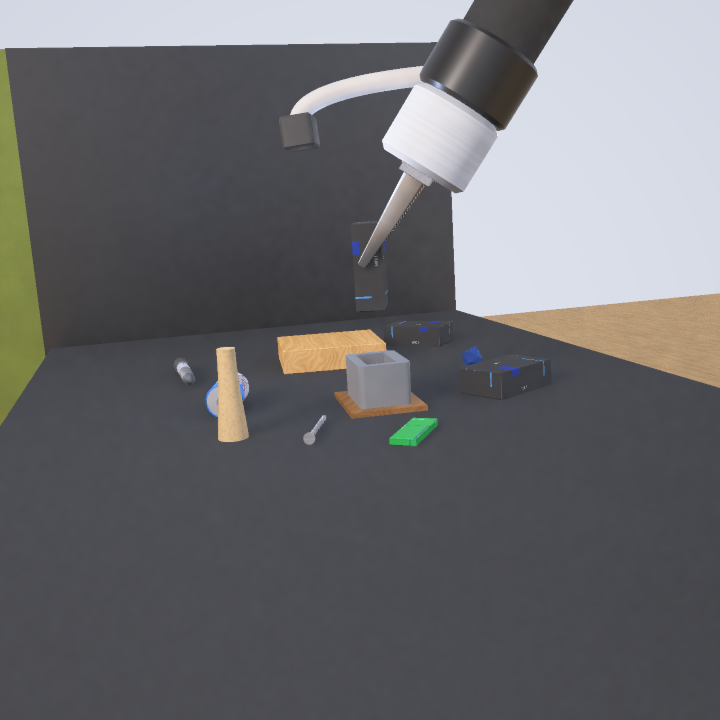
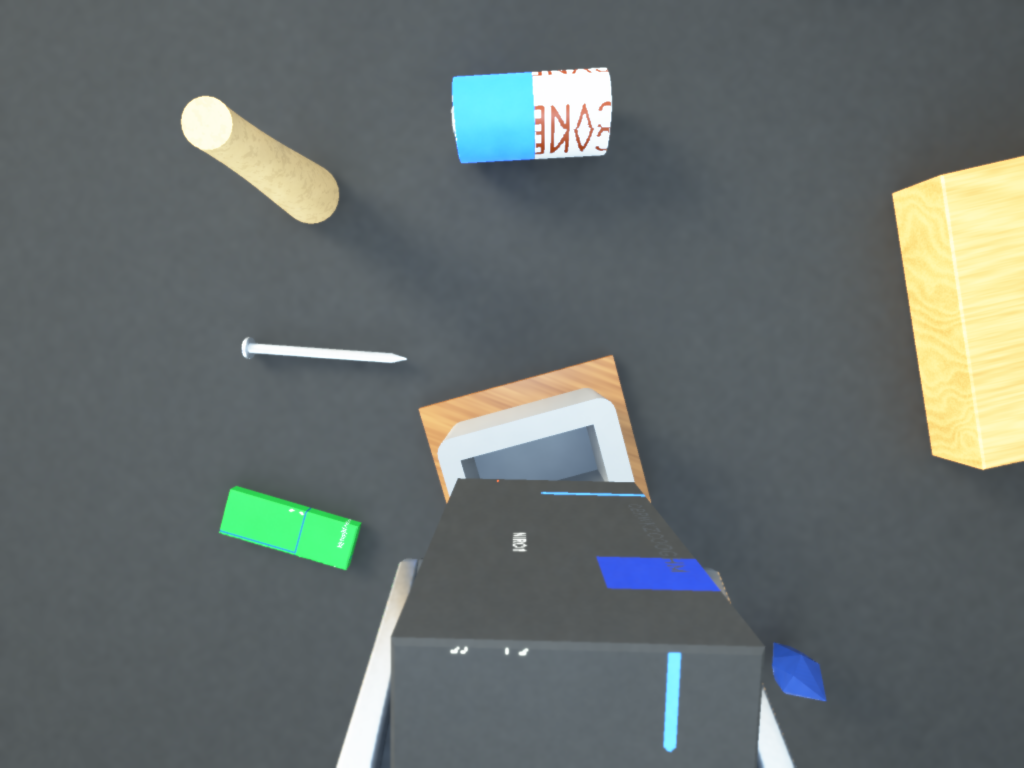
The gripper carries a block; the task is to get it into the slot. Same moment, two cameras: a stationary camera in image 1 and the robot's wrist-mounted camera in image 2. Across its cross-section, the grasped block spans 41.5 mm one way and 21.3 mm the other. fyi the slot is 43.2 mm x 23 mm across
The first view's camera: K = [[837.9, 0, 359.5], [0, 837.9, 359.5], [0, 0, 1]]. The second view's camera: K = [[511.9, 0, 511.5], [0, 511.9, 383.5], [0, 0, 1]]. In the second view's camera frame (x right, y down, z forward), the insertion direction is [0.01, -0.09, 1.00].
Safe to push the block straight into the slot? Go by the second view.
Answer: No. Turn the block 17 degrees counterclockwise, as seen from its rear end. Then push it straight in.
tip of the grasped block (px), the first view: (372, 307)
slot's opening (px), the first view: (375, 358)
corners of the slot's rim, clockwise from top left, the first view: (355, 355), (383, 352), (396, 361), (366, 364)
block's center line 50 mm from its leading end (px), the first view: (368, 242)
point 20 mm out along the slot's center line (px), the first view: (373, 332)
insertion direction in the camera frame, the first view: [0.06, 0.98, 0.18]
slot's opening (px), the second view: (536, 477)
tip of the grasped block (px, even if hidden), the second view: (544, 523)
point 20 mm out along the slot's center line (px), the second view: (538, 496)
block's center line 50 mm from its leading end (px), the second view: (562, 652)
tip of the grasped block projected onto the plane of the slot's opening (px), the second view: (538, 477)
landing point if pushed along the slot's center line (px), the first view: (375, 358)
